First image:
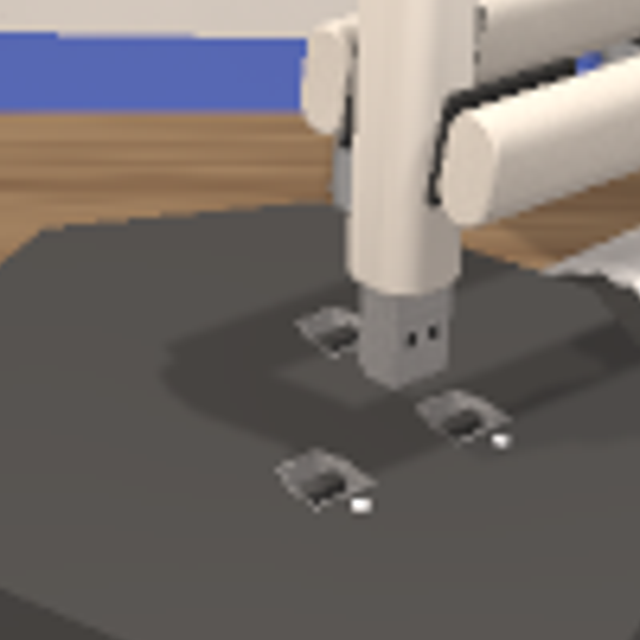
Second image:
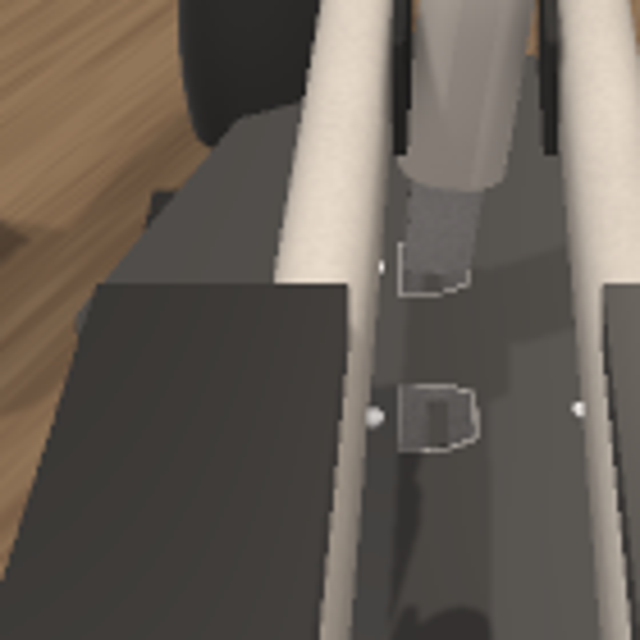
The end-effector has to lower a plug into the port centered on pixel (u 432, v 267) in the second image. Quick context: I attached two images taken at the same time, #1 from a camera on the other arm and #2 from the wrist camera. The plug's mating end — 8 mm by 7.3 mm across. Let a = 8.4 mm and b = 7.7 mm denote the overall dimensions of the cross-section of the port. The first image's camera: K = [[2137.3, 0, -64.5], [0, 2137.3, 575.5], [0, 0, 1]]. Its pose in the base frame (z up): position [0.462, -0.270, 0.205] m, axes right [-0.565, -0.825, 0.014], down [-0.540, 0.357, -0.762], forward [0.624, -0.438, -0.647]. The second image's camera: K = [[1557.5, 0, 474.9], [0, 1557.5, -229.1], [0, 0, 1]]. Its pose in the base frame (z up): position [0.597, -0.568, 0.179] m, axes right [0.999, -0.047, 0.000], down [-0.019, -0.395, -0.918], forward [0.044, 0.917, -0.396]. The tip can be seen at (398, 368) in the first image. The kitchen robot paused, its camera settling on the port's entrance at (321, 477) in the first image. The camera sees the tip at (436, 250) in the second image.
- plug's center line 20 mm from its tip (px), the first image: (406, 210)
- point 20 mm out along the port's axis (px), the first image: (344, 335)
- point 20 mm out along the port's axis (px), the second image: (430, 128)
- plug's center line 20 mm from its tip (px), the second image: (461, 98)
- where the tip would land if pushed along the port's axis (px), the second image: (437, 330)
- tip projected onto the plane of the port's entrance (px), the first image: (383, 446)
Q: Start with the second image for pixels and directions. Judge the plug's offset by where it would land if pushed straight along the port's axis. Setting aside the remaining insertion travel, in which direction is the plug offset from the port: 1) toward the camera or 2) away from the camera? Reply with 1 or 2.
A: 1
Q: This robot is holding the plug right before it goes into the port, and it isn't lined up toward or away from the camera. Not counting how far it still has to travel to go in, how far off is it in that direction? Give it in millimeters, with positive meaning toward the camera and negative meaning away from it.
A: +10.3 mm
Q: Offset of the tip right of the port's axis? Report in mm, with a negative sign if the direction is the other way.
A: 0.5
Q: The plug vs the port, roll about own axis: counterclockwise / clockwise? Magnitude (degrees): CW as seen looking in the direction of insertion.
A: 2.7° clockwise
